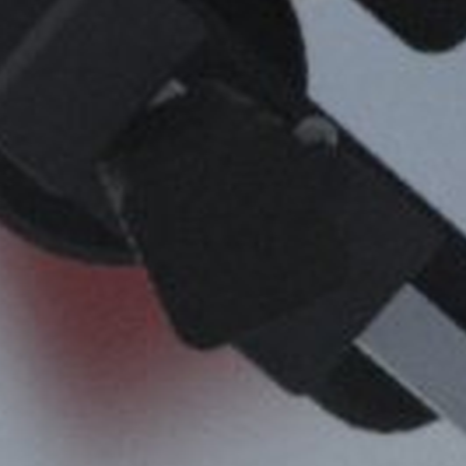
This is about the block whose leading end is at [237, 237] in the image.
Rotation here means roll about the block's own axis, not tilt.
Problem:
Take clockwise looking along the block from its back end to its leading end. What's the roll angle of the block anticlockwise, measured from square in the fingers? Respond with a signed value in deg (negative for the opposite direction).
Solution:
25
